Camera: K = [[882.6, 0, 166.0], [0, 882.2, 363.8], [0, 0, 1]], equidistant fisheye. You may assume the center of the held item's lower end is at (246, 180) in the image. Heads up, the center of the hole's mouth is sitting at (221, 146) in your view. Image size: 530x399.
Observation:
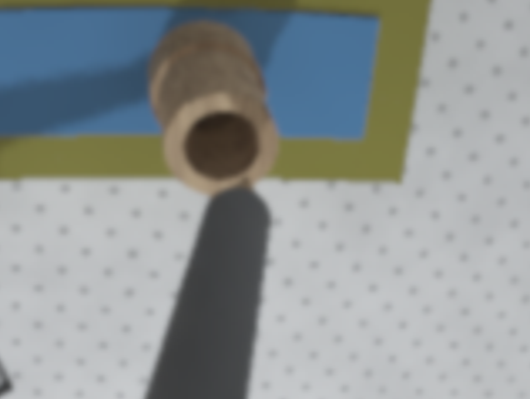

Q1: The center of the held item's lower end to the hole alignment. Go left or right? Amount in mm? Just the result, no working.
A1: left, 3.4 mm

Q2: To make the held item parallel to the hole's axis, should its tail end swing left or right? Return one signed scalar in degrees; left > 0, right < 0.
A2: -9

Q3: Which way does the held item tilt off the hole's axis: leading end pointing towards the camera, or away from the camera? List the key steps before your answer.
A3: Leading end at (246, 180)
50 mm back along its center line: (226, 267)
If it were straight, that would be at (279, 298)
The difference has a component of 39.3 px towards the camera
At about 4.37 px/mm, that's 39.3 / 4.37 = 9.0 mm
Its tail end leans asin(9.0 / 50) = 10° that way, so its leading end points away from the camera
=> away

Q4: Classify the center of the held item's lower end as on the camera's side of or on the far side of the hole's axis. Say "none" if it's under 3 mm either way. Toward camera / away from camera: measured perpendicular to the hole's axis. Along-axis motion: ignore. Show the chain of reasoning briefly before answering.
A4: Leading end at (246, 180), hole at (221, 146)
Gap along the axis ≈ 11.2 mm
Pushed straight in, it lands at (240, 160)
Its miss has a component of 18.4 px away from the camera
Scale that way ≈ 3.61 px/mm
Offset = 18.4 / 3.61 = 5.1 mm
=> far side
